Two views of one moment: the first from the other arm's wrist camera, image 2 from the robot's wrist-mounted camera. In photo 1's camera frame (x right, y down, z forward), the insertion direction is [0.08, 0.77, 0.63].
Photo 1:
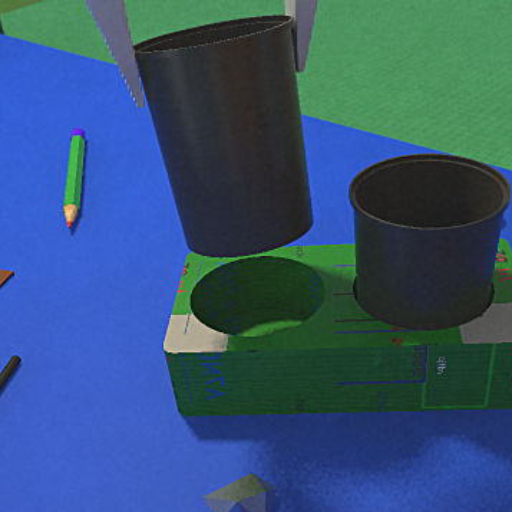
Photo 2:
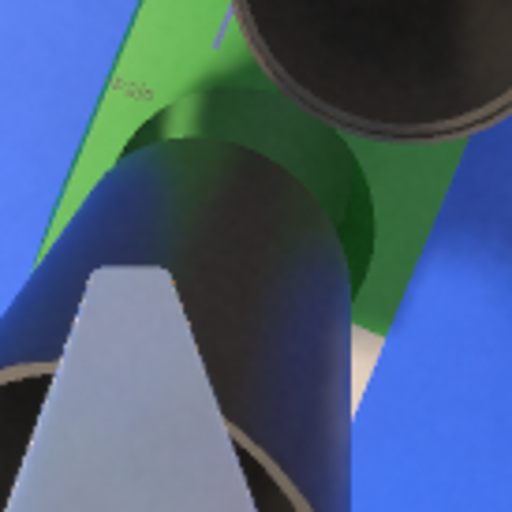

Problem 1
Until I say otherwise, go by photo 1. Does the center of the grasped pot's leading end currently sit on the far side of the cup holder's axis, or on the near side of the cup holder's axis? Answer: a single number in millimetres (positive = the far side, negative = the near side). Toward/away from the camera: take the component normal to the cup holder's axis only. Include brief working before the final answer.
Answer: Photo 1: leading end at (249, 229), cup holder at (257, 293)
Photo 2: leading end at (206, 277), cup holder at (237, 223)
Let g be the gap along the axis, d the offset away from photo 1's camera, and s the offset to the right in photo 1
s ≈ -0.1 mm
In photo 1 it looks 25.3 mm out along the axis: 0.82 g + 0.58 d = 25.3
In photo 2 it looks -6.5 mm across the axis (right is positive): -0.94 d + 0.34 s = -6.5
Solving: g = 26.0 mm, d = 6.9 mm
Final answer: 6.9

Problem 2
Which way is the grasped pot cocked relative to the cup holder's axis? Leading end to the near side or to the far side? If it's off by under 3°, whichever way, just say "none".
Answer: near side
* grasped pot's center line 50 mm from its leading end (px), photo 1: (224, 101)
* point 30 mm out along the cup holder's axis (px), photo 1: (249, 230)
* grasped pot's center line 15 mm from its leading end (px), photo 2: (191, 324)
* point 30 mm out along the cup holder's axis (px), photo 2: (244, 299)
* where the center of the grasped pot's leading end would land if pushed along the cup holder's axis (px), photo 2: (205, 214)
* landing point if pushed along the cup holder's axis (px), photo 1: (256, 283)
